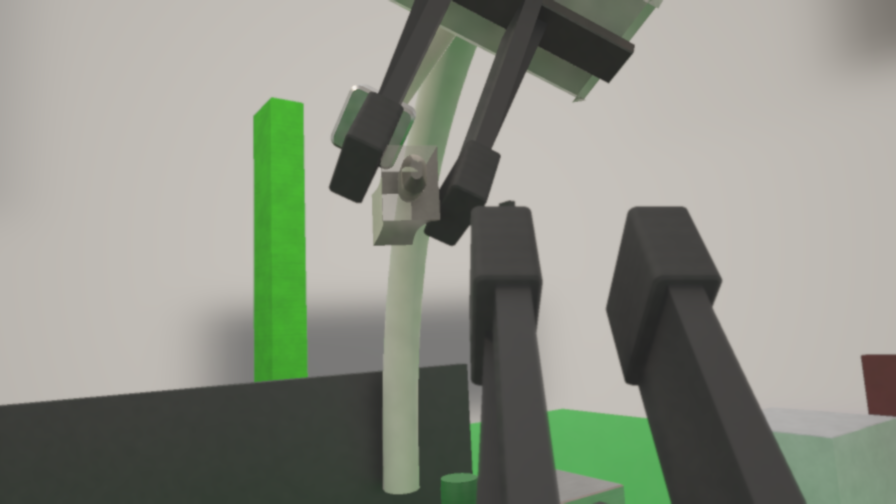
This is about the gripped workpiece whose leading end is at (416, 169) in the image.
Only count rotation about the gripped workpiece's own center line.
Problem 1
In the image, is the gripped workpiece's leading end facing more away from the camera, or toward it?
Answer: toward

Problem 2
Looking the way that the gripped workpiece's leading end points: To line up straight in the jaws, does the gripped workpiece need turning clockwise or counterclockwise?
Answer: counterclockwise

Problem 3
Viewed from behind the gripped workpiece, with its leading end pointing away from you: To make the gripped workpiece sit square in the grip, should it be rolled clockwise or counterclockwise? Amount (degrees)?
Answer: counterclockwise, 25.6°
